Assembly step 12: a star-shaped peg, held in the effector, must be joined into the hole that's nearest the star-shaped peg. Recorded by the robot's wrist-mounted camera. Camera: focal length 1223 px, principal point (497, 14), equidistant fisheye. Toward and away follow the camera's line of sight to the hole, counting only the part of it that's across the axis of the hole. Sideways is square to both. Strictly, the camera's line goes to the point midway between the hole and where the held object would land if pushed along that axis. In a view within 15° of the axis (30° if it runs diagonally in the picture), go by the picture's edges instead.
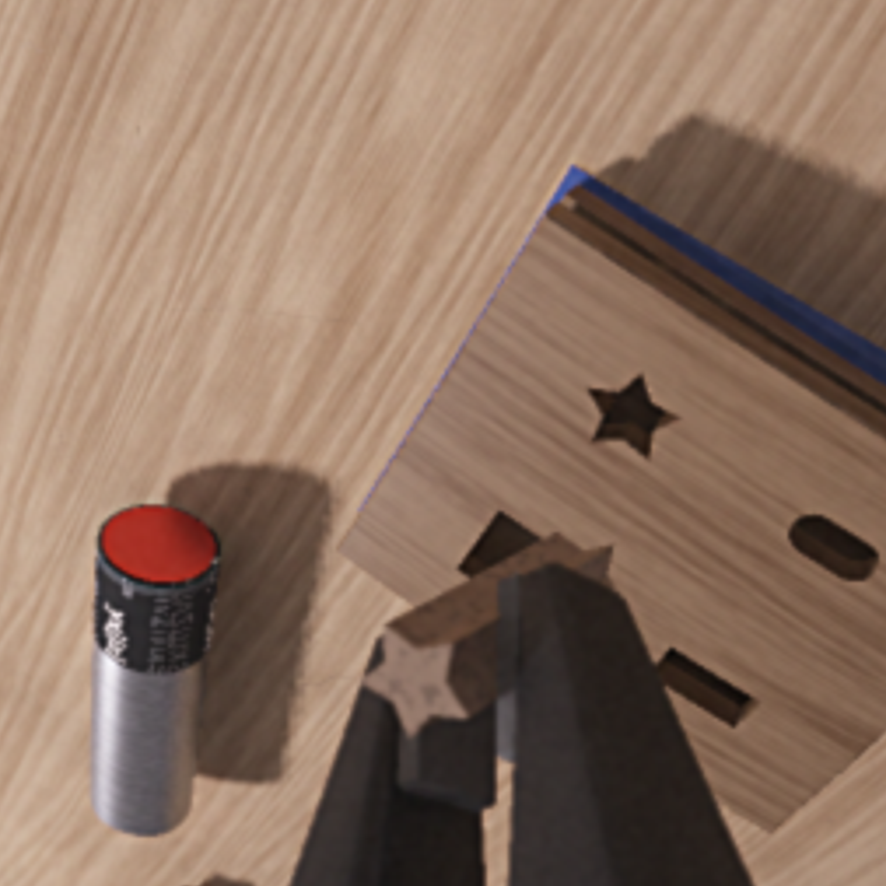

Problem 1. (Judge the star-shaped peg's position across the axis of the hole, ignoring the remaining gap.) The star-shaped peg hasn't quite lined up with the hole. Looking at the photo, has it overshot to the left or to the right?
It has overshot to the right.
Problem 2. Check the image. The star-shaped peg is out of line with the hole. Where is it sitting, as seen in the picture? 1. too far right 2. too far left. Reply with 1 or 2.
1
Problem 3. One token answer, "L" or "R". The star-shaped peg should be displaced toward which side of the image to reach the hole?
L
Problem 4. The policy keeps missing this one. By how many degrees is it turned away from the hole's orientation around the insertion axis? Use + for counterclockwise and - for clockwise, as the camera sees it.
-23°
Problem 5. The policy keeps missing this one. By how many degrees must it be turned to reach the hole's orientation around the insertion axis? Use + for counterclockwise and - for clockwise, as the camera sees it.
23°
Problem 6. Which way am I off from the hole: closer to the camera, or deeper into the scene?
Deeper into the scene.
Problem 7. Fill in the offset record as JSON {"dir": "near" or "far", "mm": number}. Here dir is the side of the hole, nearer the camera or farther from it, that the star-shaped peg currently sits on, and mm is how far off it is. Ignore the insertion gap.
{"dir": "far", "mm": 3.5}
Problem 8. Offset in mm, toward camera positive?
-3.5 mm
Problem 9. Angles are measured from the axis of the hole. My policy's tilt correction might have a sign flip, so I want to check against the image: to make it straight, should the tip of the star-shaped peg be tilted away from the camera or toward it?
The tip should be tilted toward the camera.
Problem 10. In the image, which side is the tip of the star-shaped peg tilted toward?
Right
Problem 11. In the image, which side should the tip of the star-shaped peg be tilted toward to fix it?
Left
